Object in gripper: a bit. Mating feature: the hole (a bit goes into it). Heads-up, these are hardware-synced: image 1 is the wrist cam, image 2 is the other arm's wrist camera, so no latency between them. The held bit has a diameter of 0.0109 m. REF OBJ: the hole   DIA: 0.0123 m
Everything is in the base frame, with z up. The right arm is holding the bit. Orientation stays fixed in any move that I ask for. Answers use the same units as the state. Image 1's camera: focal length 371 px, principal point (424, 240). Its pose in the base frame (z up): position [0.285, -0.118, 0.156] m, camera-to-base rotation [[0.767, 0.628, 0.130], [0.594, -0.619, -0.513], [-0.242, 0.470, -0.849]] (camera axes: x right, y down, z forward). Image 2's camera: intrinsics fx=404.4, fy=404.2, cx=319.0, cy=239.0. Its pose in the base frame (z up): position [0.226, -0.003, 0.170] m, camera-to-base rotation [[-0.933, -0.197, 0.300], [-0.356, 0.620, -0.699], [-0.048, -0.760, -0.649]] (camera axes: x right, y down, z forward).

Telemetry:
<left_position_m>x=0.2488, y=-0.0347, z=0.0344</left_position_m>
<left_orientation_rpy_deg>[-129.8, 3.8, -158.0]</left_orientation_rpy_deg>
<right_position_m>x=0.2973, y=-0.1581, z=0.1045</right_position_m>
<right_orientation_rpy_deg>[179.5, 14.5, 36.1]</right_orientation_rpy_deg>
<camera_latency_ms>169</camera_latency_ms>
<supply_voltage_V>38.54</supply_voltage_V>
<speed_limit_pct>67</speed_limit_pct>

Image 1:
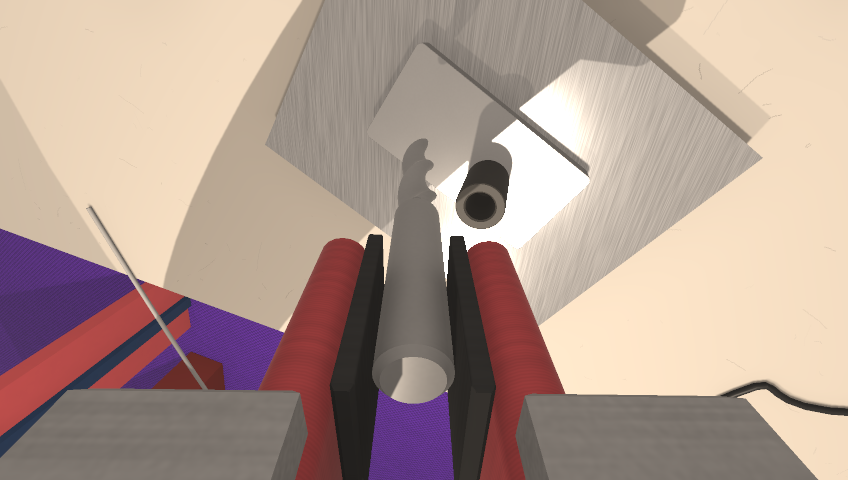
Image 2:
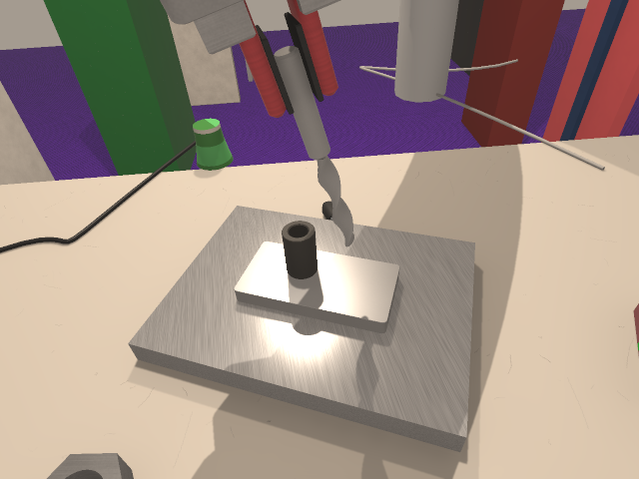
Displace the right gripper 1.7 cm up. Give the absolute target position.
x=0.2973, y=-0.1581, z=0.1215
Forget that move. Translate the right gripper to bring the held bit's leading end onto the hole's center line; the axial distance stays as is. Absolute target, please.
x=0.3310, y=-0.1607, z=0.1045
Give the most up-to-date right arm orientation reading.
[179.5, 14.5, 36.1]
